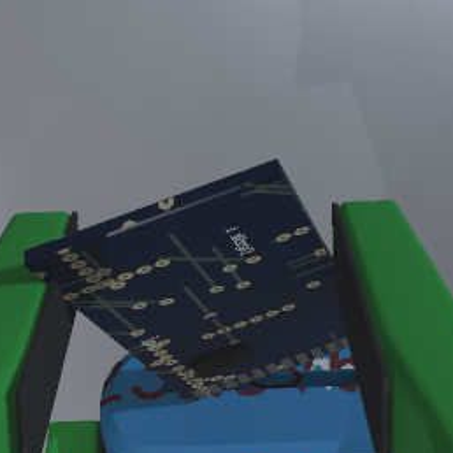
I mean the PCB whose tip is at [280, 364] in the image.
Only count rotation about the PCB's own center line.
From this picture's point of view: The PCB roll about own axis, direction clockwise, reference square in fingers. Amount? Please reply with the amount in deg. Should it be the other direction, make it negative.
-12
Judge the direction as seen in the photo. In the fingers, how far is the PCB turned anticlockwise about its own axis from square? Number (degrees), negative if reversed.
12
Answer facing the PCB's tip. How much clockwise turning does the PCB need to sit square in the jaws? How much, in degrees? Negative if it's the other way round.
-12
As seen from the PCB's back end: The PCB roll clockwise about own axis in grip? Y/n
no
